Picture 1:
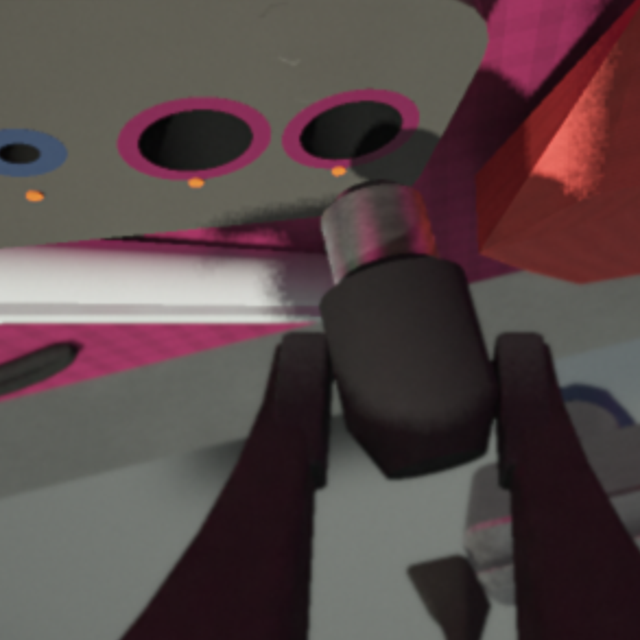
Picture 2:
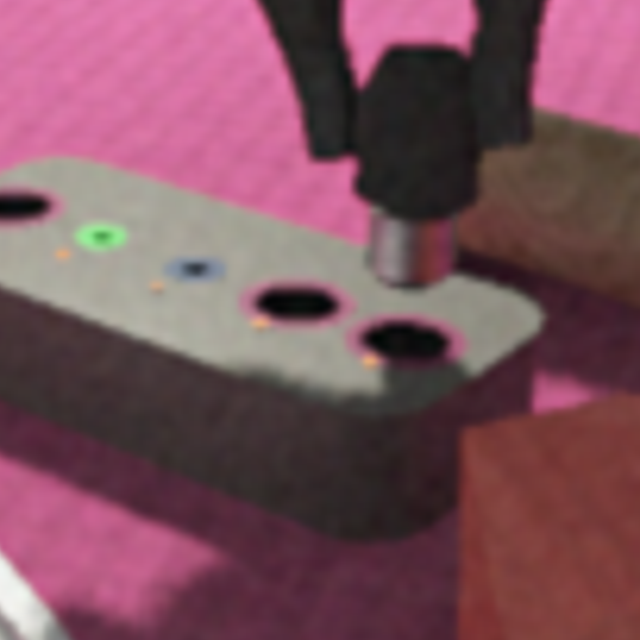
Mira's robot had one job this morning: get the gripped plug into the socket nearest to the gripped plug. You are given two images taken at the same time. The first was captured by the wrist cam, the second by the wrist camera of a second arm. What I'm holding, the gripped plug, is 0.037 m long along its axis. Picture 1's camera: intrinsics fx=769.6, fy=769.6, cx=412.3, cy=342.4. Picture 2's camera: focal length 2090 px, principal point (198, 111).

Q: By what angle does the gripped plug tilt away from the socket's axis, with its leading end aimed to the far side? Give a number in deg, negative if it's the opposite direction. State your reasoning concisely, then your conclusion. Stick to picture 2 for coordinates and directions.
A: If it were straight, the gripped plug would be seen about 65° from end-on
It's seen about 68° from end-on
Its rear end leans 68 - 65 = 3° to the far side, so its leading end points to the near side
Answer: -3
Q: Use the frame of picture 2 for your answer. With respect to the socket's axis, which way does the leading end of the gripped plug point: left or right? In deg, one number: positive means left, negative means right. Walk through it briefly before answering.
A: Leading end at (409, 279)
30 mm back along its center line: (422, 95)
If it were straight, that would be at (418, 98)
The difference has a component of 3.2 px right
At about 6.65 px/mm, that's 3.2 / 6.65 = 0.5 mm
Its rear end leans asin(0.5 / 30) = 1° that way, so its leading end points left
Answer: 1
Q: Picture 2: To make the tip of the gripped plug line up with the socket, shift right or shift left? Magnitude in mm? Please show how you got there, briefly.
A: Leading end at (409, 279), socket at (405, 340)
Gap along the axis ≈ 10.7 mm
Pushed straight in, it lands at (406, 340)
Its miss has a component of 0.8 px right
Scale that way ≈ 6.37 px/mm
Offset = 0.8 / 6.37 = 0.1 mm
Answer: left, 0.1 mm
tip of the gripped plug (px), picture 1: (369, 199)
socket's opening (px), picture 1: (351, 131)
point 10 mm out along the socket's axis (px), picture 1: (367, 196)
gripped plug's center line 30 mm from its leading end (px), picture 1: (422, 410)
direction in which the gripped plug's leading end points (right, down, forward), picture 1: [-0.24, -0.92, 0.31]
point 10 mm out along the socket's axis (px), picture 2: (408, 283)
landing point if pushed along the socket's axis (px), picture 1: (352, 131)
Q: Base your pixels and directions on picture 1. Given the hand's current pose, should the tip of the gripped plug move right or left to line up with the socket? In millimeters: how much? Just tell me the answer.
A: left, 0.1 mm
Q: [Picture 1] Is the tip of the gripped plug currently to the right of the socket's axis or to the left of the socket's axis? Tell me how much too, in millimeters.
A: right, 0.1 mm
